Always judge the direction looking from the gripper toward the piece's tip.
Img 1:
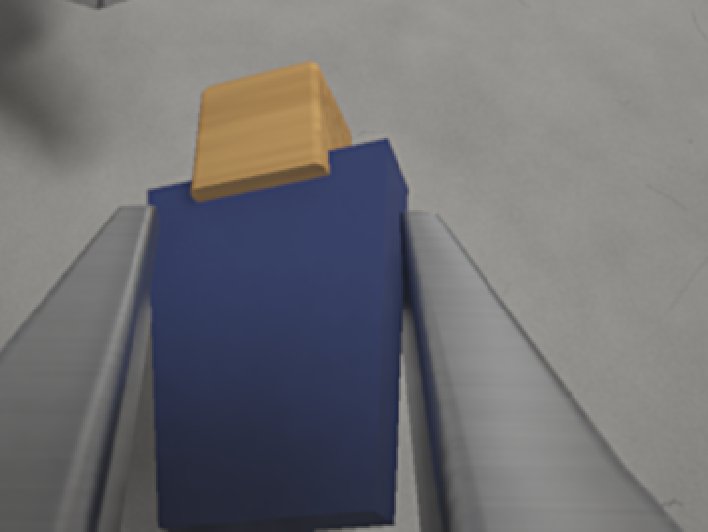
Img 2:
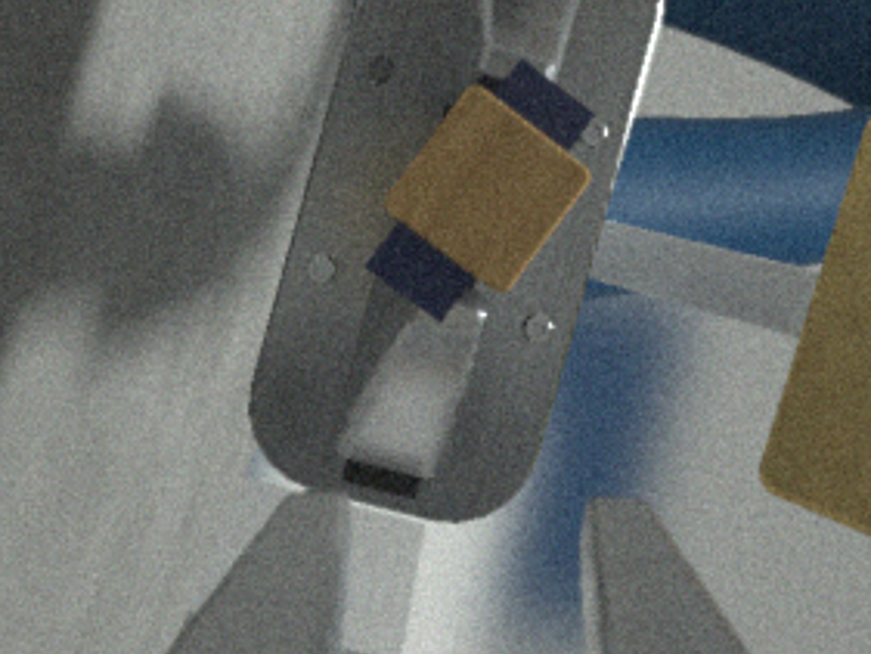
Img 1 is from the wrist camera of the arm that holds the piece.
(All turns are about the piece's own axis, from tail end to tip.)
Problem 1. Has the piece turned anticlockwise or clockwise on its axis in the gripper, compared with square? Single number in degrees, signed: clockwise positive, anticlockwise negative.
-21.3
